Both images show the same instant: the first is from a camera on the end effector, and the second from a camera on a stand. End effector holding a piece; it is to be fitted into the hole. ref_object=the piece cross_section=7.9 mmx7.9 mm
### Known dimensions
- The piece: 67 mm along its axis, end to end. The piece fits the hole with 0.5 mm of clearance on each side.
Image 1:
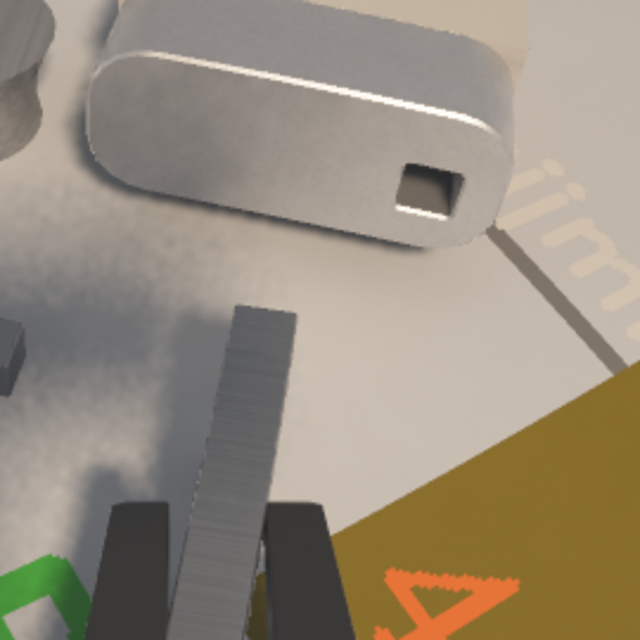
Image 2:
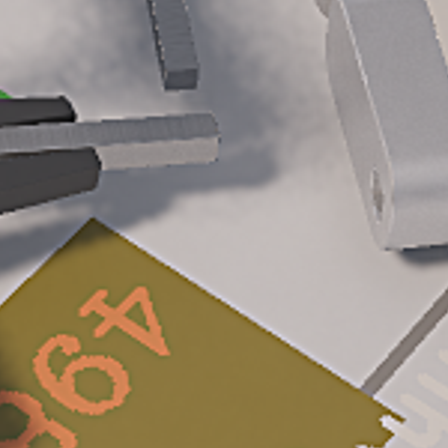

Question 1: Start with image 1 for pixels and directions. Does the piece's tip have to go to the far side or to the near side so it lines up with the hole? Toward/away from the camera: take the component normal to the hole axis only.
far side
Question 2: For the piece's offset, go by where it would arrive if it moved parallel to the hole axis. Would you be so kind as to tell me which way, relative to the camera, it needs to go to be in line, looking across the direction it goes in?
Away from the camera
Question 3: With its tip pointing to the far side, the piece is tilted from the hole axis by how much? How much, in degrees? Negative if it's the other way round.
3
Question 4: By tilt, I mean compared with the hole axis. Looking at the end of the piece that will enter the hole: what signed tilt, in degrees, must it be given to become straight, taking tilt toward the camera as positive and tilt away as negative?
3°
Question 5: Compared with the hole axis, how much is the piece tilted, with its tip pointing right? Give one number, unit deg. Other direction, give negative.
-1
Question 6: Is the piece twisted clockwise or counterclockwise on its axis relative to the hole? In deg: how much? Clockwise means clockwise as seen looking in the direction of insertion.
counterclockwise, 5 degrees
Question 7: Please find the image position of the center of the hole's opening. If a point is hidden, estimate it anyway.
(428, 191)
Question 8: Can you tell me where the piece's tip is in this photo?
(264, 328)
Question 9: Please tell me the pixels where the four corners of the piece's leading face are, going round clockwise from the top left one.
(235, 302), (298, 311), (293, 353), (232, 344)
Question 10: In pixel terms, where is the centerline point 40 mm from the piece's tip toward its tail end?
(211, 610)
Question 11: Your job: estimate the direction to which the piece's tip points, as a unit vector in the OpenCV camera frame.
[0.18, -0.73, 0.66]
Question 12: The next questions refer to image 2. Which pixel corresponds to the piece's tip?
(214, 136)
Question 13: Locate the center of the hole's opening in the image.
(376, 195)
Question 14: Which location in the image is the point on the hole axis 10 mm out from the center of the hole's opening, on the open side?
(331, 199)
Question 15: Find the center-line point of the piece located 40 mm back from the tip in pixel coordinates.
(32, 150)
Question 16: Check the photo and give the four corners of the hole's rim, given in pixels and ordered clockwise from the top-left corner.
(374, 166), (383, 198), (378, 223), (369, 192)
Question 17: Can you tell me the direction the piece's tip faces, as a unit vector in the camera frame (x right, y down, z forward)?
[0.96, -0.09, 0.25]
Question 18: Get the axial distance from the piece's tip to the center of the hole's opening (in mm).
32.2 mm
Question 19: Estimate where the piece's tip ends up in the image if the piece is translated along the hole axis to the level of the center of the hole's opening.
(357, 122)
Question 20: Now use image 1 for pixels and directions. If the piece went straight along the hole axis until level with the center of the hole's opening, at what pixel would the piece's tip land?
(299, 156)
